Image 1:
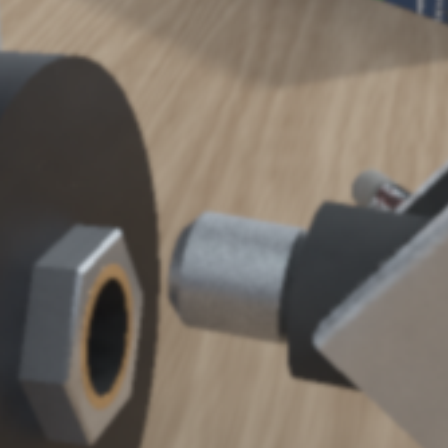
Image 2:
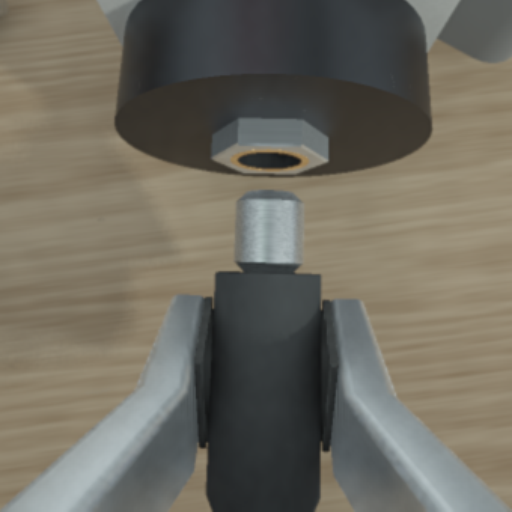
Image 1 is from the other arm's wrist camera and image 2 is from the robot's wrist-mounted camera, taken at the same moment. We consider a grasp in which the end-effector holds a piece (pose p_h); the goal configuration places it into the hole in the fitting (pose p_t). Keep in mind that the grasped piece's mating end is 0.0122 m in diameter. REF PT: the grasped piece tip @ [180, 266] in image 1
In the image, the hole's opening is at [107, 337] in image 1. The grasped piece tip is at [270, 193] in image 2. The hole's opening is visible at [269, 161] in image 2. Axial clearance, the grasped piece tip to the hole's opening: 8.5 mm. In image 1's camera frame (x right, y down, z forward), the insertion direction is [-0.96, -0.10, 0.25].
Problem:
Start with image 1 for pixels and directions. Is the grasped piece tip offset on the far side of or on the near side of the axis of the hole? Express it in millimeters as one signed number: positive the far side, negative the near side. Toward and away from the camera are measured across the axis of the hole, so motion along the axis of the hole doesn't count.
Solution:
-3.5
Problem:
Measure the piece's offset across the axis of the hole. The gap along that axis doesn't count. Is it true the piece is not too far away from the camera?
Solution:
Yes
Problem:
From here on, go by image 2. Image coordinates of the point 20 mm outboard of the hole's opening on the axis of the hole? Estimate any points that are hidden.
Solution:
[267, 262]
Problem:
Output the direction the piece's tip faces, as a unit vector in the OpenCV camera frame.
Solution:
[0.03, -0.98, 0.20]
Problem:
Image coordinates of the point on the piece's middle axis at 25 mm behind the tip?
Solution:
[266, 339]
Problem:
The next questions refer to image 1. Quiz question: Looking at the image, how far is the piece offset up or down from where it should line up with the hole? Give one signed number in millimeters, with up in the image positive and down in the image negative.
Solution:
+8.2 mm
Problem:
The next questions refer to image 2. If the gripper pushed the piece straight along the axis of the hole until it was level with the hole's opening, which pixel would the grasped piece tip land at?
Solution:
[271, 147]
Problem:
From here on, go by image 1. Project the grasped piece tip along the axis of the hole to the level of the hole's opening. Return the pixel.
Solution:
[103, 259]
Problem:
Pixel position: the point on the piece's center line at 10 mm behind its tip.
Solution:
[273, 283]
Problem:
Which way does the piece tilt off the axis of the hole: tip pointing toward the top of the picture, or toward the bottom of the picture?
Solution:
Up
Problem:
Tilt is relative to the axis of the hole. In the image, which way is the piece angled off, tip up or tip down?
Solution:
Tip up
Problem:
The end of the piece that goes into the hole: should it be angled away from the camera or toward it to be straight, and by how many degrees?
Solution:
Away from the camera, 2.1°
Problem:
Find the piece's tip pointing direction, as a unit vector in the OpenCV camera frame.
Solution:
[-0.96, -0.18, 0.21]
